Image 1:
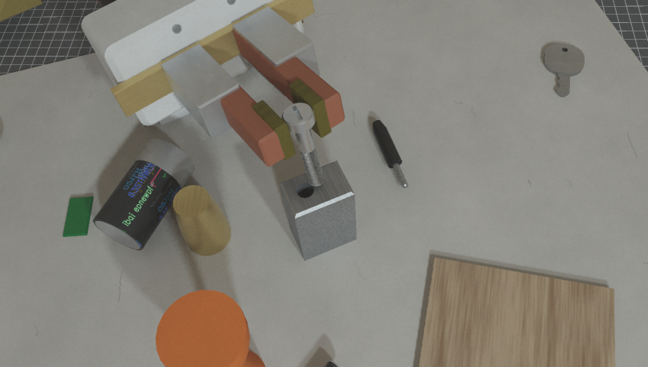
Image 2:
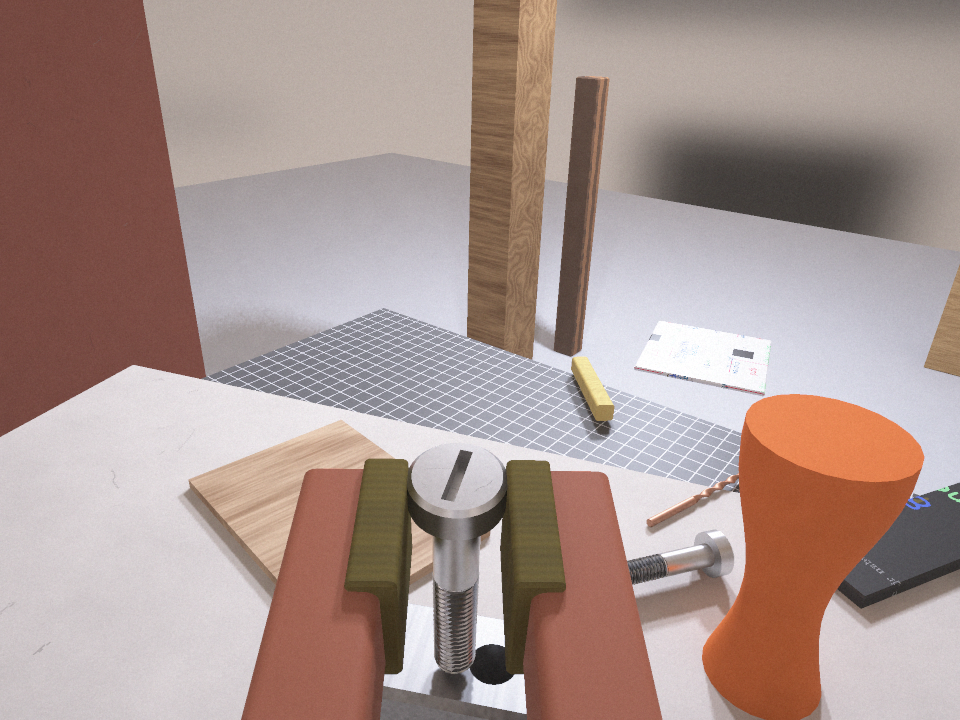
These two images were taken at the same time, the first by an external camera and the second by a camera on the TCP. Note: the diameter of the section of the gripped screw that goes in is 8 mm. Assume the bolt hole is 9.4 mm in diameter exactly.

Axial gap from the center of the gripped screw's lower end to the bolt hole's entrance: 2.1 mm
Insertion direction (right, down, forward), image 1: [0.07, 0.51, 0.86]
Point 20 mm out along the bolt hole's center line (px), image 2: [496, 586]
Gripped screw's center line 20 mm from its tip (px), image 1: [309, 155]
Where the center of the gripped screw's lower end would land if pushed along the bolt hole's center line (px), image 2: [454, 663]
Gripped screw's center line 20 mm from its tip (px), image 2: [455, 593]
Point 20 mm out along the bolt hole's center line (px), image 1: [301, 169]
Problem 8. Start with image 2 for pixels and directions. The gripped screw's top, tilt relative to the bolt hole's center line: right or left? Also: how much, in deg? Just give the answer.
0.4° right
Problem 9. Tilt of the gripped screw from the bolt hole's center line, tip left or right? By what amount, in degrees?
0.4° left
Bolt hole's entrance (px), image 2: [493, 663]
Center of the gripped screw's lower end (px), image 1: [316, 180]
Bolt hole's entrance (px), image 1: [305, 190]
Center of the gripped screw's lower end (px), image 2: [454, 655]
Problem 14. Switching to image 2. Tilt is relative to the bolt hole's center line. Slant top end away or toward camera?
away
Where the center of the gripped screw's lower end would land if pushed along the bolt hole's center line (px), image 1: [316, 182]
